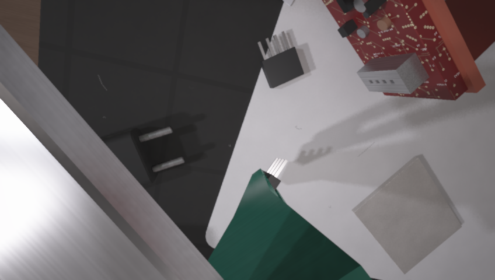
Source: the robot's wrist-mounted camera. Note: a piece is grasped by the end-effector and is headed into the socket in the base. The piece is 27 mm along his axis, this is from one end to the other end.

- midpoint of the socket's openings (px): (380, 82)
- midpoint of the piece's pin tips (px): (281, 159)
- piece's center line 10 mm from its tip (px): (271, 174)
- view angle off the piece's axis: 82.6 degrees
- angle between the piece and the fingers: 75.7 degrees
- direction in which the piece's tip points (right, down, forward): [0.57, -0.81, 0.11]
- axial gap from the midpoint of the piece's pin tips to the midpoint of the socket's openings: 64 mm
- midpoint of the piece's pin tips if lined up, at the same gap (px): (287, 166)
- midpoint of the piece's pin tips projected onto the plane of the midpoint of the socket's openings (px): (370, 78)
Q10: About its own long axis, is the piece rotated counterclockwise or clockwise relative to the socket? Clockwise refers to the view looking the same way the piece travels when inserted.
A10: counterclockwise
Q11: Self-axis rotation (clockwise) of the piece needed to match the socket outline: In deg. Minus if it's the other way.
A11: 9.5
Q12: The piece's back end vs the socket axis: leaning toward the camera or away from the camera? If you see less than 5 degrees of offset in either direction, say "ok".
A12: toward
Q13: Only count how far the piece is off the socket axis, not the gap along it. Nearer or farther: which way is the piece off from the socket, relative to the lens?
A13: Farther
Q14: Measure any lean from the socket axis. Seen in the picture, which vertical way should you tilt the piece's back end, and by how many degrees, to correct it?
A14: Up, 13.5°
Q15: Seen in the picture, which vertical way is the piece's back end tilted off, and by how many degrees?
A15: Down, 13.5°
